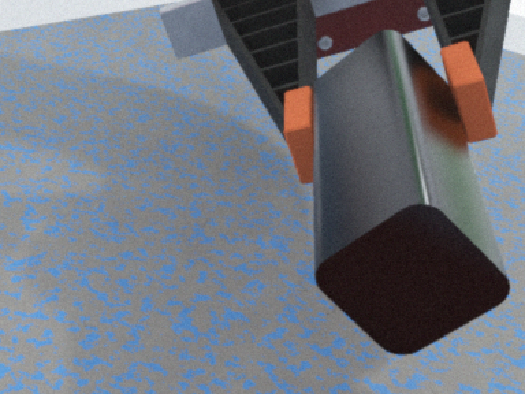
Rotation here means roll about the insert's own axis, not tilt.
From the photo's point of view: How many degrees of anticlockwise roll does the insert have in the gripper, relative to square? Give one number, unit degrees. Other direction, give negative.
24.6
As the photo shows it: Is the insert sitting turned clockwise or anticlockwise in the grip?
anticlockwise
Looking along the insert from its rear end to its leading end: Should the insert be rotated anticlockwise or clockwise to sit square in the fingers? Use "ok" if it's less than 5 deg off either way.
anticlockwise
